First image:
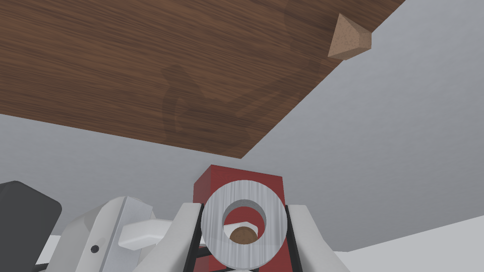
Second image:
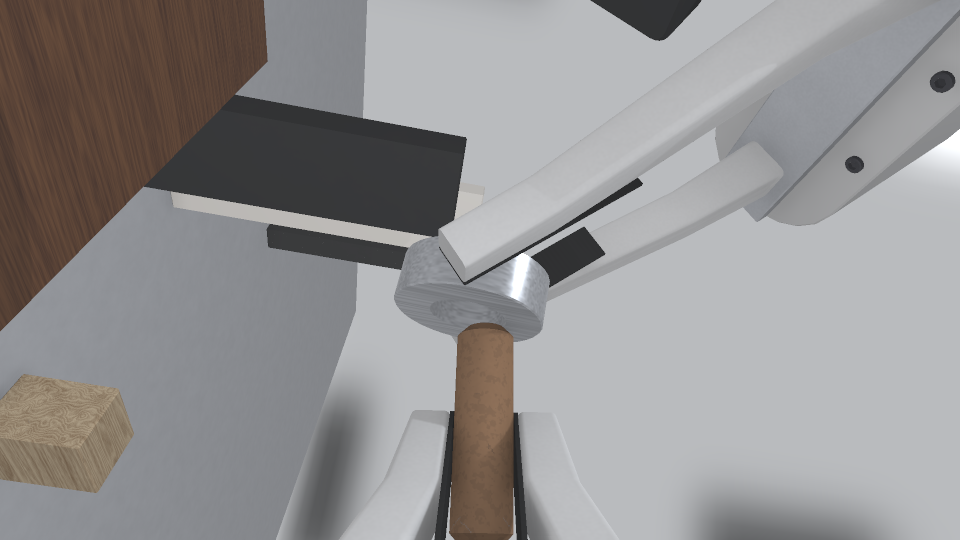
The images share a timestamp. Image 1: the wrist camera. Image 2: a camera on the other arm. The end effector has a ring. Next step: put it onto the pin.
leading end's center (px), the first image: (244, 226)
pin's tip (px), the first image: (243, 238)
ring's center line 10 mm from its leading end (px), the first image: (244, 221)
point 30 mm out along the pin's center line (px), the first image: (244, 206)
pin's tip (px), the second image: (485, 328)
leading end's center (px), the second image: (467, 315)
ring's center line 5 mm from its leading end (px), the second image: (472, 294)
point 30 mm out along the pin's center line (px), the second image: (488, 205)
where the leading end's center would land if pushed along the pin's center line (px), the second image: (467, 328)
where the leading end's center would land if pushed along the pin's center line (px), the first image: (244, 229)
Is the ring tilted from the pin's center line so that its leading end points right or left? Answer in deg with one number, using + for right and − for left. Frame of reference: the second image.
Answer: -10
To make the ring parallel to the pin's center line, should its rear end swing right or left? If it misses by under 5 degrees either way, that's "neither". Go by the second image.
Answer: left
